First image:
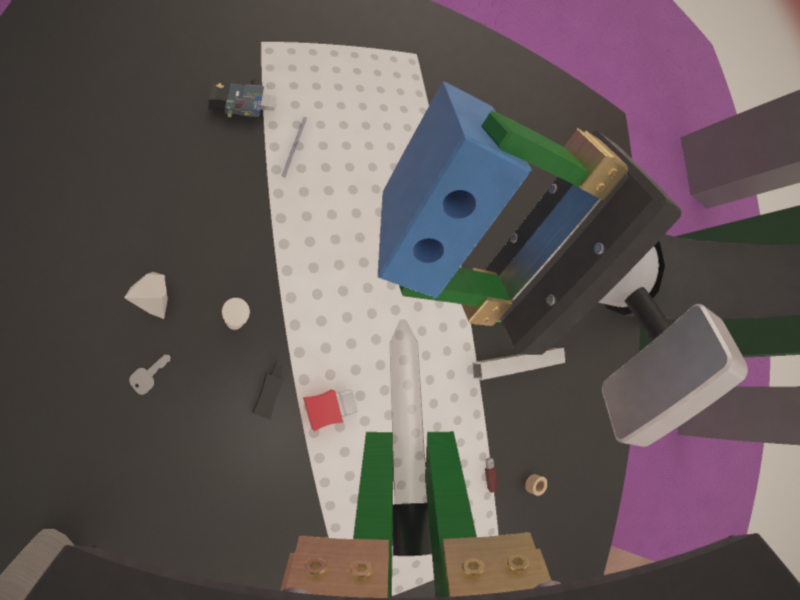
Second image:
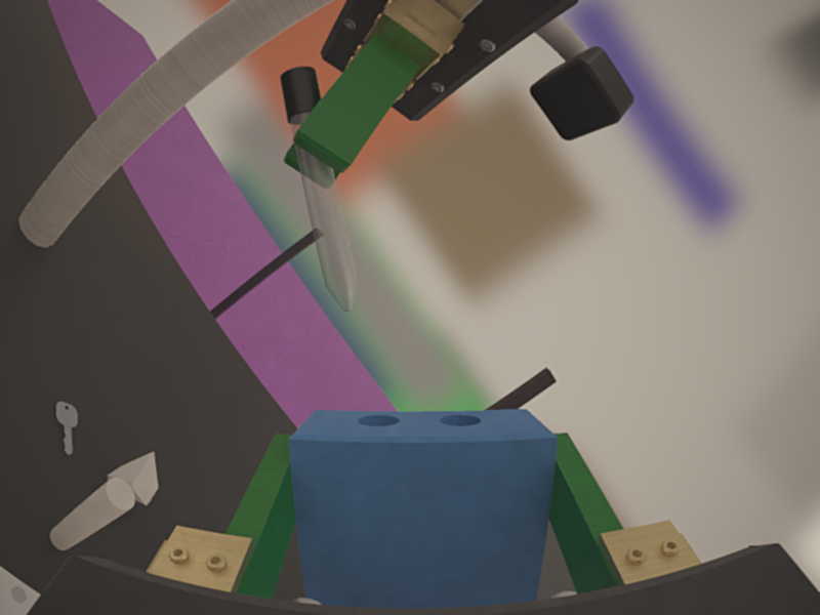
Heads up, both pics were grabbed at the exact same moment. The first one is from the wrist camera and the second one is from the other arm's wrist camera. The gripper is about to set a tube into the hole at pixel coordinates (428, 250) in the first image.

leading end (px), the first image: (402, 320)
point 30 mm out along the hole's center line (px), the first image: (433, 309)
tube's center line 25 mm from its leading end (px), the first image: (406, 394)
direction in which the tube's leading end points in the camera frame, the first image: [-0.04, -0.87, 0.50]
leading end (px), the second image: (347, 310)
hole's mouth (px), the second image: (378, 420)
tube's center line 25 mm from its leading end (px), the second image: (328, 224)
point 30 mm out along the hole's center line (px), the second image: (377, 311)
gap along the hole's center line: 30.0 mm
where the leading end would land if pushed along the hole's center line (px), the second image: (349, 413)
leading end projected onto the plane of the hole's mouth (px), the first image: (402, 261)
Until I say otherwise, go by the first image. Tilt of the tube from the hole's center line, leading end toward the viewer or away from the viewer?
toward
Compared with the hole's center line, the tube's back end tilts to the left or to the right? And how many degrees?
1.0° right
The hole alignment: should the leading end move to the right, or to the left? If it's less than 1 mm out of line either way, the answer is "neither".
right
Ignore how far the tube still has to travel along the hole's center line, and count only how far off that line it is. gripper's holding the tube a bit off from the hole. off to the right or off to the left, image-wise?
to the left
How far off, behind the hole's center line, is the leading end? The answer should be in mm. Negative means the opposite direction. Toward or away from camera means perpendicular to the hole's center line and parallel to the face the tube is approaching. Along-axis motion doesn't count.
4.7
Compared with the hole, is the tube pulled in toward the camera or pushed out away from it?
Pushed out
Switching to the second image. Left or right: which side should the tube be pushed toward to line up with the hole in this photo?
right
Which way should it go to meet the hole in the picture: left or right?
Right
